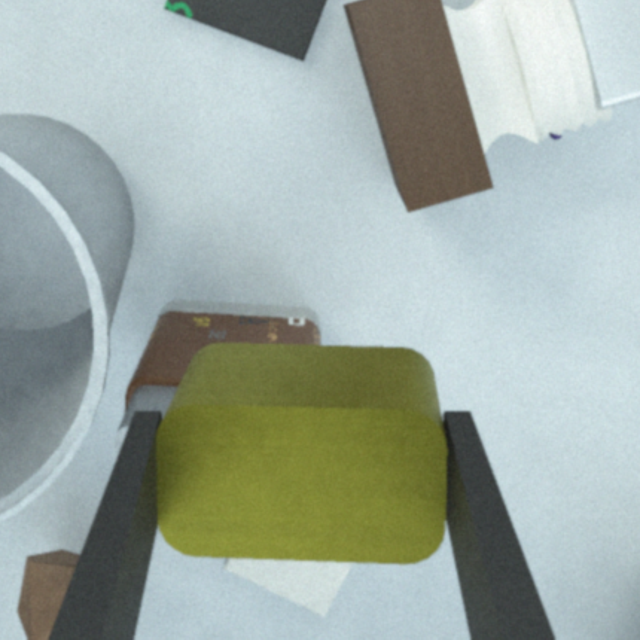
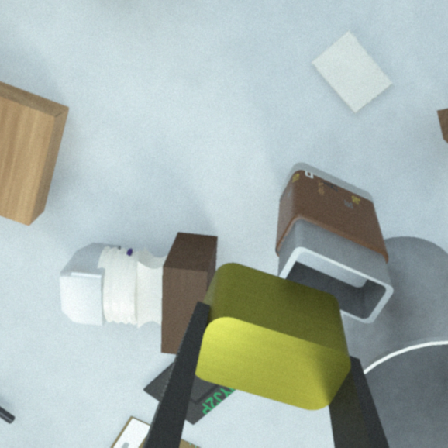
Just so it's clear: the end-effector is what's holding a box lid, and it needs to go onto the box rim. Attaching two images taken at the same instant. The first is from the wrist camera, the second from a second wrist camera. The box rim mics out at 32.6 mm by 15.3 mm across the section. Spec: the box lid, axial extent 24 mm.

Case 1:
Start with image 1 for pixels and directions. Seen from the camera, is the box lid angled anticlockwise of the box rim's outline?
Yes
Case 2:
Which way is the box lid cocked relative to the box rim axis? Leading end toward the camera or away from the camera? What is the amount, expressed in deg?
toward, 0.5°
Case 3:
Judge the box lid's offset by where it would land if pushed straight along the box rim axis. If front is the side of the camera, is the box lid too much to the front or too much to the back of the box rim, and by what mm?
Too much to the front, 13.7 mm.
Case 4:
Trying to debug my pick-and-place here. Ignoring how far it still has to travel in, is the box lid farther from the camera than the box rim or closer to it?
Closer
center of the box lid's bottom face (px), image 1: (310, 410)
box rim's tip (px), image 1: (214, 477)
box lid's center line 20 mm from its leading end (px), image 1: (302, 469)
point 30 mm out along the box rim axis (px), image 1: (194, 584)
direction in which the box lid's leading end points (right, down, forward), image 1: [0.06, -0.11, 0.99]
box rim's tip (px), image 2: (335, 286)
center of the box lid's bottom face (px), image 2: (270, 305)
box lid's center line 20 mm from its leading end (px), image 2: (271, 354)
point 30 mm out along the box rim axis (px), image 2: (342, 357)
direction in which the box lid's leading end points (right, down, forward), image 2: [-0.01, -0.40, 0.92]
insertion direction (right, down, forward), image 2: [0.05, -0.38, 0.93]
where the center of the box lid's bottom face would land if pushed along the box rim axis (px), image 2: (271, 300)
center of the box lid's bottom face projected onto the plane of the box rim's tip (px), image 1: (310, 403)
